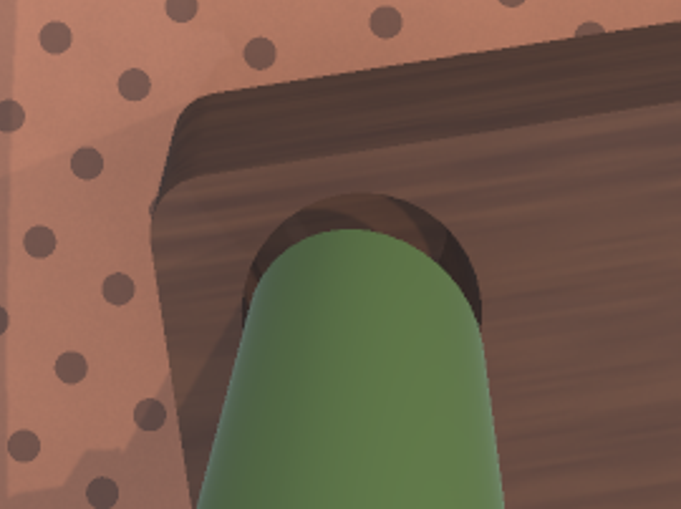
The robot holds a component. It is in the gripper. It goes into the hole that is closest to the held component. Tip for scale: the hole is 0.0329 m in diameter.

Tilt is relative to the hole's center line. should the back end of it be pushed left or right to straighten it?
right

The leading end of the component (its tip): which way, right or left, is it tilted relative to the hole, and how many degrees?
Right, 9°

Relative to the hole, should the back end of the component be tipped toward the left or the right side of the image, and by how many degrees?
Toward the right side, 9 degrees
